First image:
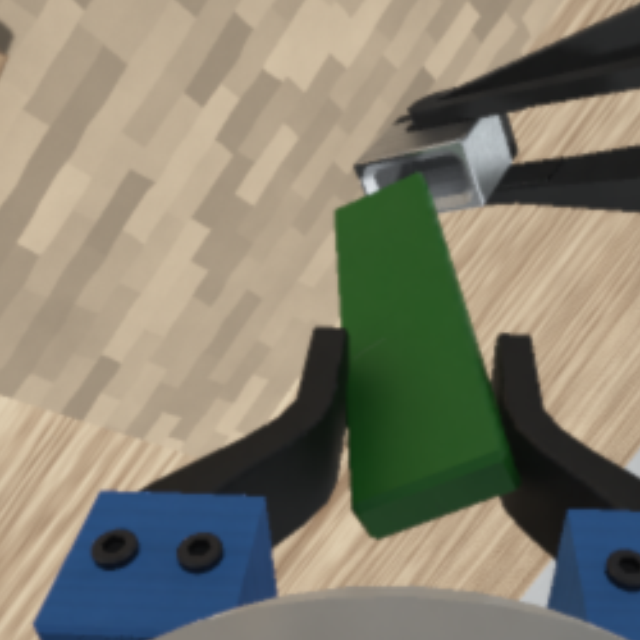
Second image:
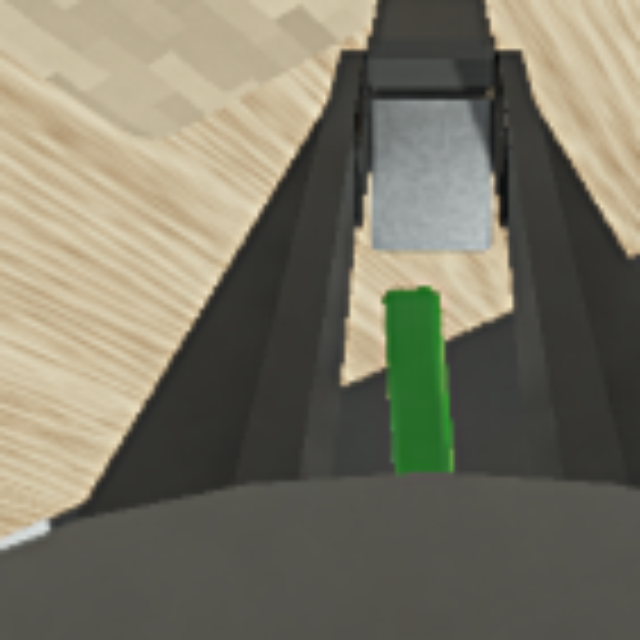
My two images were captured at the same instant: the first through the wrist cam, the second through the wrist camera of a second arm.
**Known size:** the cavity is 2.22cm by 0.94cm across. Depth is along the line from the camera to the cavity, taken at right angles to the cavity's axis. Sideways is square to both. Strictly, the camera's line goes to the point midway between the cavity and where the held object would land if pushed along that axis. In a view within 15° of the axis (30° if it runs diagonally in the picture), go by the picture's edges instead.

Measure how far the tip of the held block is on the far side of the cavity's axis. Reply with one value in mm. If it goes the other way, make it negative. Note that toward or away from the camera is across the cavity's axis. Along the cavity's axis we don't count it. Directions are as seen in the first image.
-1
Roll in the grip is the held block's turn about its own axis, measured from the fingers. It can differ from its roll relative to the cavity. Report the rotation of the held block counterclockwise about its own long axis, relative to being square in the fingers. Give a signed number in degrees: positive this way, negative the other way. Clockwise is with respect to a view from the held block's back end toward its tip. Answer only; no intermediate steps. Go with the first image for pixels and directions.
24
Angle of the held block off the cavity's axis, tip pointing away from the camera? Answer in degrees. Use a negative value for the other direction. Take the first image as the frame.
23
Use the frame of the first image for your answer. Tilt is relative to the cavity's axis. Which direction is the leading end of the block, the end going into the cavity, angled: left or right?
left
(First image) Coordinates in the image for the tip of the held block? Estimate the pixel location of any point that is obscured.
x=382, y=204
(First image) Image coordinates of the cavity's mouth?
x=416, y=185
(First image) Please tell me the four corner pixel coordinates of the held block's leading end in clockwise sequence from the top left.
x=337, y=210, x=418, y=175, x=427, y=197, x=349, y=232
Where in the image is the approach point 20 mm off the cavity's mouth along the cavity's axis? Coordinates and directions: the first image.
x=378, y=231
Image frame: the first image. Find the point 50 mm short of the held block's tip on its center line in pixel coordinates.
x=407, y=338
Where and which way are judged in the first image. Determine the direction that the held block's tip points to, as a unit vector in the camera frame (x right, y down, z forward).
[-0.11, -0.61, 0.79]
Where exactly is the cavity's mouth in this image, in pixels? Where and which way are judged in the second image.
x=431, y=205
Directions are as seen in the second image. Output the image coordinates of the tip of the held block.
x=412, y=288
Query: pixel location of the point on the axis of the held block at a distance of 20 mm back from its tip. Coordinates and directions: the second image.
x=423, y=434
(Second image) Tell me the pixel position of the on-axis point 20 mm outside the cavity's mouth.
x=431, y=333
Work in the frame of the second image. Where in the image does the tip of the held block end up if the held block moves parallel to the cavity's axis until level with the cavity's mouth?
x=411, y=202
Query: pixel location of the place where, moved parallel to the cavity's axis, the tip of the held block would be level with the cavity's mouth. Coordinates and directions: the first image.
x=408, y=174
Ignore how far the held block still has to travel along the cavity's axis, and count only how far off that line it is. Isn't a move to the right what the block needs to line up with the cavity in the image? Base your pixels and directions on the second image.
Yes
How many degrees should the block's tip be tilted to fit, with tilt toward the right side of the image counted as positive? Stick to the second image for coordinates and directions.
4°
